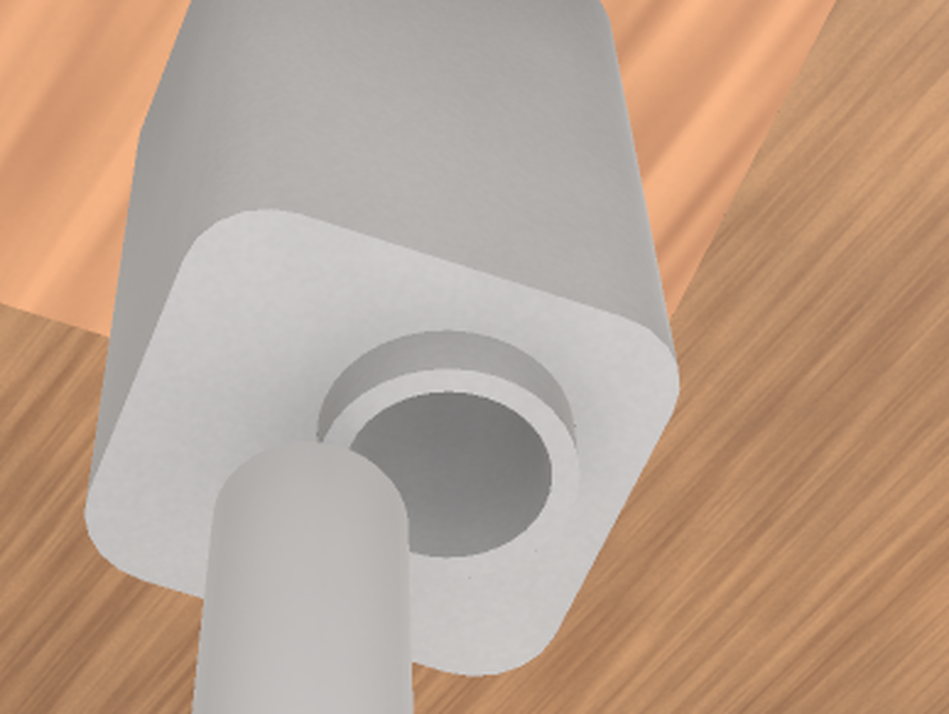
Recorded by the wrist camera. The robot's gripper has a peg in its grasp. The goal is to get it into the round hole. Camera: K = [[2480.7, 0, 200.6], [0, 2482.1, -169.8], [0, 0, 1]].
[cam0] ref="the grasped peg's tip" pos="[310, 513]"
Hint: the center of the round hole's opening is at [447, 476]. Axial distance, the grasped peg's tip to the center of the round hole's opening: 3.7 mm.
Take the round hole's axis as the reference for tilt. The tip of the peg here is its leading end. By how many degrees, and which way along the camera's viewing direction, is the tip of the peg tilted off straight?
6° away from the camera
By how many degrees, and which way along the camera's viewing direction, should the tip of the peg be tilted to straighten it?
6° toward the camera
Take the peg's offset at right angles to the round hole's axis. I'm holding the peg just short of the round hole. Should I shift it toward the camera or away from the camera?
I should shift it toward the camera.
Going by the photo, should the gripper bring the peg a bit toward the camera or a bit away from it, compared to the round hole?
A bit toward the camera, 1 mm.
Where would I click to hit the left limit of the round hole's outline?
[344, 476]
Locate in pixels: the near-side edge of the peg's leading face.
[308, 450]
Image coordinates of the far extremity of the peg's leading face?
[312, 574]
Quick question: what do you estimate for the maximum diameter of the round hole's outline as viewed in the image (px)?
208 px
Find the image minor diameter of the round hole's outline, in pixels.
165 px
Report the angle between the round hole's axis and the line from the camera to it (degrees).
39°
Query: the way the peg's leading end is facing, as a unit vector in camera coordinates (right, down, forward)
[0.06, -0.31, 0.95]
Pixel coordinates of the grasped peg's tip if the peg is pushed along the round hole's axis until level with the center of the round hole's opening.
[311, 483]
